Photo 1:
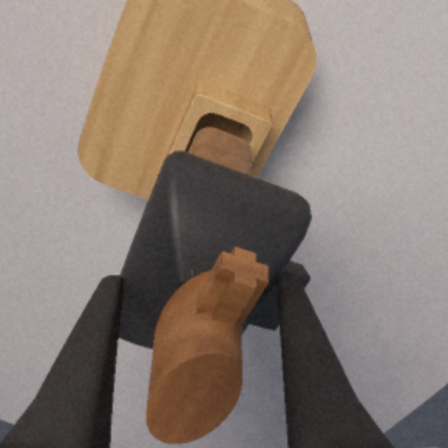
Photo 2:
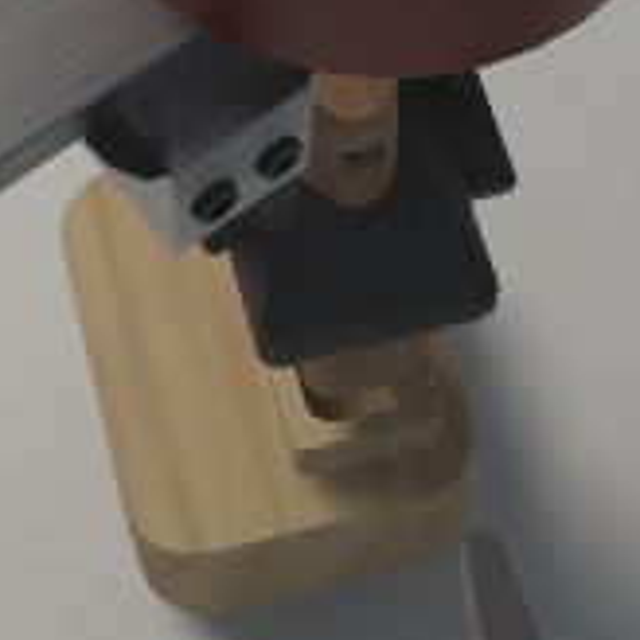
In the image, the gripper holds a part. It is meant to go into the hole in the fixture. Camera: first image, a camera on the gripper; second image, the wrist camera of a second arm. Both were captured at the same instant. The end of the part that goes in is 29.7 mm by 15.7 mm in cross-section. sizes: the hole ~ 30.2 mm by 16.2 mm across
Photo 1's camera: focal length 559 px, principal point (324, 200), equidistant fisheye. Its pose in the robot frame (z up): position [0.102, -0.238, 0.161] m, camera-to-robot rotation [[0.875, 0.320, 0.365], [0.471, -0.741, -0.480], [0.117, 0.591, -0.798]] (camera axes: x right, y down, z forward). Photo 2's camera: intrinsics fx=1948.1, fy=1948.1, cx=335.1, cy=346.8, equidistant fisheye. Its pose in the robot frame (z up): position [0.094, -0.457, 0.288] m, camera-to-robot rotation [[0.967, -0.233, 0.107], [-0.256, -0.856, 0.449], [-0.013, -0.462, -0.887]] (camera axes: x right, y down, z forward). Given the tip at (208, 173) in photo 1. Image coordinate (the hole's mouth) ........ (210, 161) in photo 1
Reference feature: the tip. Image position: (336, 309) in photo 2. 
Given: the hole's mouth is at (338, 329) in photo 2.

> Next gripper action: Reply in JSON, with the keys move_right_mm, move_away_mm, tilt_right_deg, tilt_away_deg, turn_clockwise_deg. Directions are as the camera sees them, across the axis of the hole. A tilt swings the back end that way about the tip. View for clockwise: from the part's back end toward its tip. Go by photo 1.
{"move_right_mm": 0.2, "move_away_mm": 0.0, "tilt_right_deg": 0, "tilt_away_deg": 0, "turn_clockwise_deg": 0}
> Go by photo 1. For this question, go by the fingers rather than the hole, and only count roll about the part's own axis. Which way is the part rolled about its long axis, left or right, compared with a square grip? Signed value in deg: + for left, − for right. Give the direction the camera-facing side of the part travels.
-24.3
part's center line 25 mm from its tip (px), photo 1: (202, 230)
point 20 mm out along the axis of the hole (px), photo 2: (336, 264)
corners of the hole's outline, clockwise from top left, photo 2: (263, 259), (363, 235), (416, 402), (312, 427)
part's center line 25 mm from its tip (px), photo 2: (334, 224)
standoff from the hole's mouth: 6.4 mm
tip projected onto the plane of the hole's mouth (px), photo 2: (337, 329)
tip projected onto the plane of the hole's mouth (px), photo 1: (209, 161)
